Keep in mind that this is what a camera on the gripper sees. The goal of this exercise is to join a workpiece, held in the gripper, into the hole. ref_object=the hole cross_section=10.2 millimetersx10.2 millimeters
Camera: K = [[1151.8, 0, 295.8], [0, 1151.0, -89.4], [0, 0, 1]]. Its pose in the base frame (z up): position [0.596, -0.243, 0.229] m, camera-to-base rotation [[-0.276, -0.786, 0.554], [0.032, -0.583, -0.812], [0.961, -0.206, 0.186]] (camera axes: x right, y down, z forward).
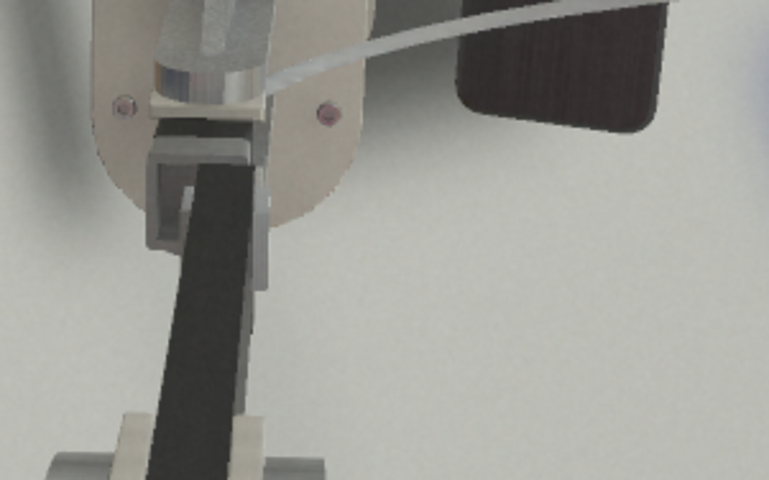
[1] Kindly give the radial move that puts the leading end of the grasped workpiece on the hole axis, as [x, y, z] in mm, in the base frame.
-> [-1.5, -2.8, -5.1]

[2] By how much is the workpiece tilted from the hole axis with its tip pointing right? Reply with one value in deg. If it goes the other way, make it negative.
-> 0.1

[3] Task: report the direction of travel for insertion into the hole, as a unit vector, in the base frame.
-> [0.67, -0.71, 0.20]

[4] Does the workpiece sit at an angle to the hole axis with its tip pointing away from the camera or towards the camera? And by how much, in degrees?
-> 6.0° towards

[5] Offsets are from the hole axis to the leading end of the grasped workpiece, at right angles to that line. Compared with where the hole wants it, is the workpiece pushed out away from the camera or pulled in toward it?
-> Pulled in

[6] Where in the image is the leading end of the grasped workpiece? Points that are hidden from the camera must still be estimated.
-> (228, 213)

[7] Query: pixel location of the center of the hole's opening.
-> (196, 203)

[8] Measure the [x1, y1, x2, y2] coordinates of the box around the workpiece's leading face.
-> [199, 185, 258, 240]

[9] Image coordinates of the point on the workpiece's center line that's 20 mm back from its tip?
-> (216, 316)

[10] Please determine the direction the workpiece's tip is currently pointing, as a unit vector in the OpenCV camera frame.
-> [0.00, -0.25, 0.97]

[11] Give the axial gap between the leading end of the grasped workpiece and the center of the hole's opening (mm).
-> 12

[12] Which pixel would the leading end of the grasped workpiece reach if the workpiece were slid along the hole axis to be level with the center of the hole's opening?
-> (233, 173)
